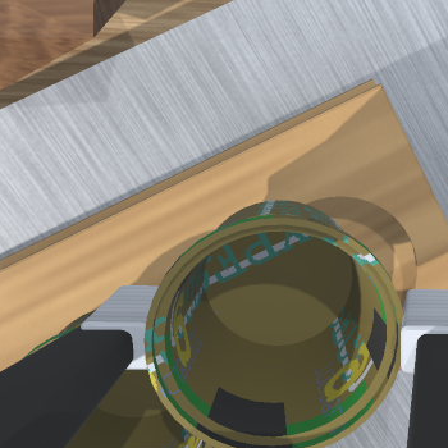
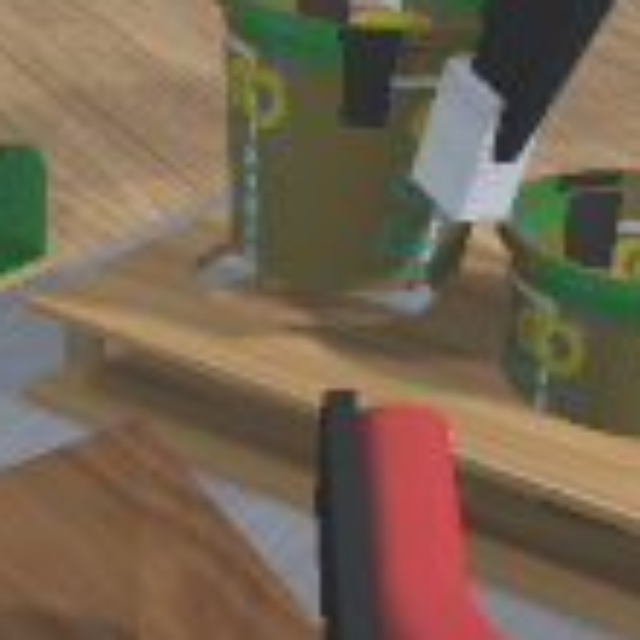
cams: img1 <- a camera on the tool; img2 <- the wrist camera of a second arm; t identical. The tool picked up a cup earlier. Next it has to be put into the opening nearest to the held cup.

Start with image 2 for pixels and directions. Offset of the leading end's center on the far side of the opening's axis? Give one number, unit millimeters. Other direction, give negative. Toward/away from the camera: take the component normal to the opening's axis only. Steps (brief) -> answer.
Image 2: leading end at (347, 243), opening at (315, 276)
Image 1: leading end at (279, 275), opening at (338, 274)
Let g be the gap along the axis, d the offset away from image 2's camera, and s the offset to the right in image 2
s ≈ 3.7 mm
In image 2 it looks 4.3 mm out along the axis: 0.92 g + 0.38 d = 4.3
In image 1 it looks -10.5 mm across the axis (right is positive): 0.67 d - 0.74 s = -10.5
Solving: g = 9.5 mm, d = -11.6 mm
Answer: -11.6
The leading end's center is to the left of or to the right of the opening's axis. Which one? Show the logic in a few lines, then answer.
Leading end at (347, 243), opening at (315, 276)
Gap along the axis ≈ 9.4 mm
Pushed straight in, it lands at (340, 314)
Its miss has a component of 28.7 px right
Scale that way ≈ 7.79 px/mm
Offset = 28.7 / 7.79 = 3.7 mm
Answer: right
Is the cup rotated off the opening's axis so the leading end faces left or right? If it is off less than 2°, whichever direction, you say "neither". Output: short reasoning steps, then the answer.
Leading end at (347, 243)
20 mm back along its center line: (364, 85)
If it were straight, that would be at (362, 84)
The difference has a component of 2.0 px right
At about 8.54 px/mm, that's 2.0 / 8.54 = 0.2 mm
Its back end leans asin(0.2 / 20) = 1° that way, so its leading end points left
Answer: neither
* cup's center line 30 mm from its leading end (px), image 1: (278, 336)
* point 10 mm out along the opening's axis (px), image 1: (343, 290)
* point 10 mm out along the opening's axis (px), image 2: (321, 204)
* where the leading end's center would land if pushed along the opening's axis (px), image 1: (278, 261)
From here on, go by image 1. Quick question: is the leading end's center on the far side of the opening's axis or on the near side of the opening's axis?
near side
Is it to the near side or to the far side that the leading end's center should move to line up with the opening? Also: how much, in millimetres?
far side, 5.0 mm
